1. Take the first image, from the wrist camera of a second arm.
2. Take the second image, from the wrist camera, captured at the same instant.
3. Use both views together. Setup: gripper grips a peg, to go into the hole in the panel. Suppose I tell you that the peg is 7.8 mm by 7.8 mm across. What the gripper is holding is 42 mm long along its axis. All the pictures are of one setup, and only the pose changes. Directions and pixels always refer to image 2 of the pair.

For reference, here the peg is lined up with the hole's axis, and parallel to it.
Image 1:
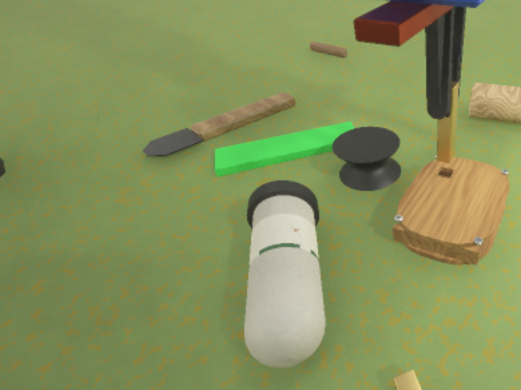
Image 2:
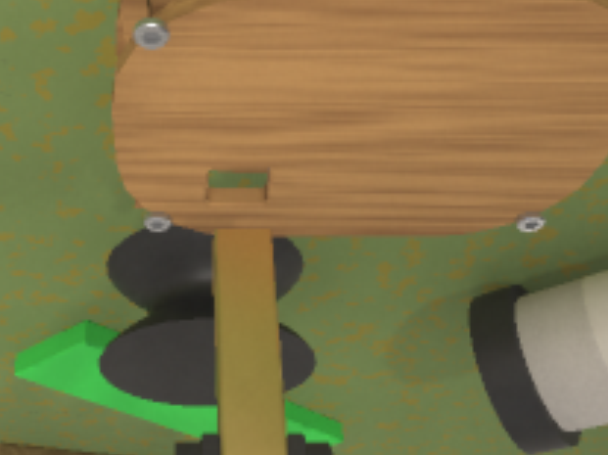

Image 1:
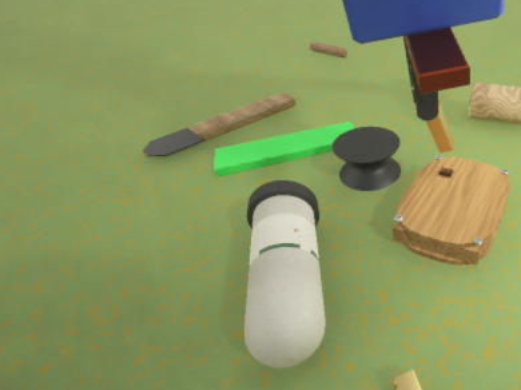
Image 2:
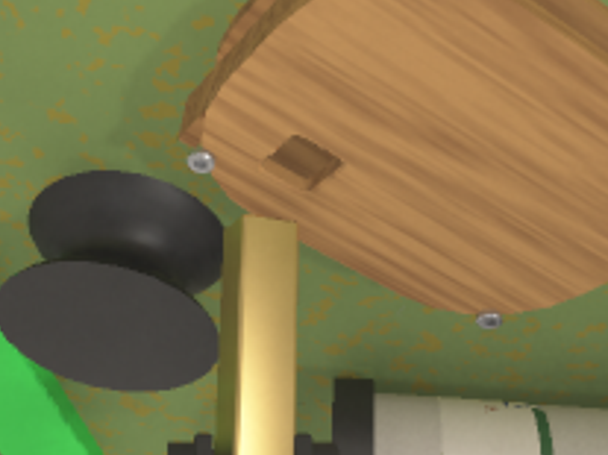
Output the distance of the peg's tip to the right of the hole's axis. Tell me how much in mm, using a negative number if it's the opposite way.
-4.8

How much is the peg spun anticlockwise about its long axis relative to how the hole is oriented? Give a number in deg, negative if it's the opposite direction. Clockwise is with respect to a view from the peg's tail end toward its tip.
+12

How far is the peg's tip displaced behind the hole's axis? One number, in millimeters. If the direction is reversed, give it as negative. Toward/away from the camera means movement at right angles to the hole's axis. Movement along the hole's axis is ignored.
-2.0

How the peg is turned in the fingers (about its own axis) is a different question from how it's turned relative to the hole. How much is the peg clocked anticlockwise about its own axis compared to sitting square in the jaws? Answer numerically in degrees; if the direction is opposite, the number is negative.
-17

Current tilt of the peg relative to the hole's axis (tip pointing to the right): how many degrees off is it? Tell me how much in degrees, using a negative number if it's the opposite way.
-4

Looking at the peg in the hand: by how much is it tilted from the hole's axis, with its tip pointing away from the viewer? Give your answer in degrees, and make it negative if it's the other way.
-22

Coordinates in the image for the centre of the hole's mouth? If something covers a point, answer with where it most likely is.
(301, 166)

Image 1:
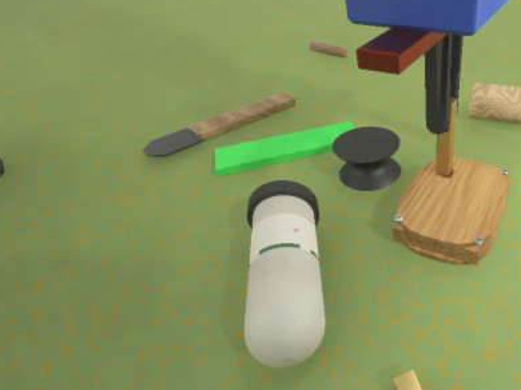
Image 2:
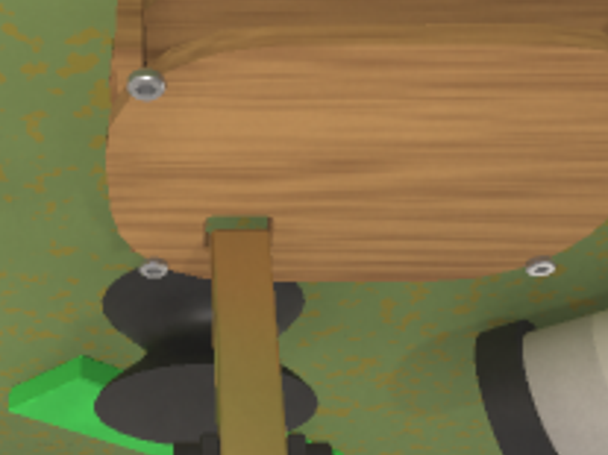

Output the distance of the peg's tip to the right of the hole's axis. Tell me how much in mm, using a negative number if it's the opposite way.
+0.1

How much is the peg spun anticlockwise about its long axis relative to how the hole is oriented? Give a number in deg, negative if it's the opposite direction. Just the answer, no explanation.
0

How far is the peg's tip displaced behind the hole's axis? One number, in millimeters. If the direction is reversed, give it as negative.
+0.4

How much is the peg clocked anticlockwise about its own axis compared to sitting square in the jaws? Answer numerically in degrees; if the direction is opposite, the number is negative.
0

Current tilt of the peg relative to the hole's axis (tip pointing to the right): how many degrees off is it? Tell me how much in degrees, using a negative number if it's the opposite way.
0

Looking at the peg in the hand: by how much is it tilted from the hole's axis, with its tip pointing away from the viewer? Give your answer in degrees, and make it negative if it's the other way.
0

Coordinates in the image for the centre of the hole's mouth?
(237, 235)

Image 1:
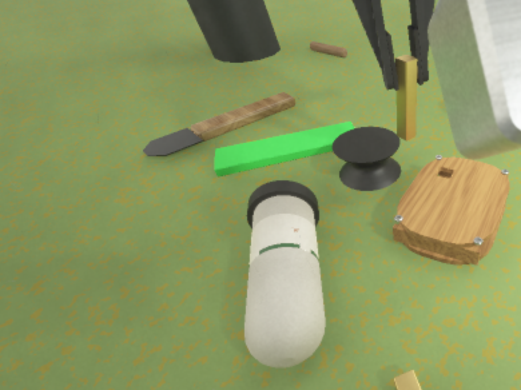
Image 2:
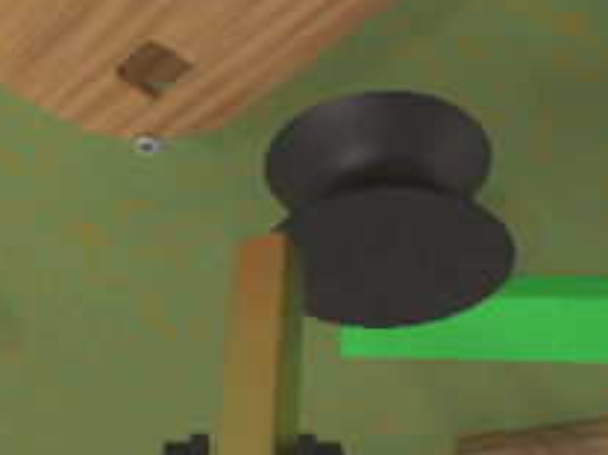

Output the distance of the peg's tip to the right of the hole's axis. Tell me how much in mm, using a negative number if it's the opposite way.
+17.7

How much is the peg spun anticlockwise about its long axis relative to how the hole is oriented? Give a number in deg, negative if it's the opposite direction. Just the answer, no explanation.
-22

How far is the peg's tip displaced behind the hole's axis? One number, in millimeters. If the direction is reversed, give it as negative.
+16.1

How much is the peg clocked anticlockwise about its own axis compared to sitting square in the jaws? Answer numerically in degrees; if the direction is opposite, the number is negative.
+28

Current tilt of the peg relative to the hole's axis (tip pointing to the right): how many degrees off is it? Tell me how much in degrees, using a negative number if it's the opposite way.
+3

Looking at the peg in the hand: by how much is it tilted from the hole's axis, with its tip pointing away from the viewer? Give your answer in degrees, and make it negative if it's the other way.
0

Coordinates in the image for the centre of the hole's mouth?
(156, 74)
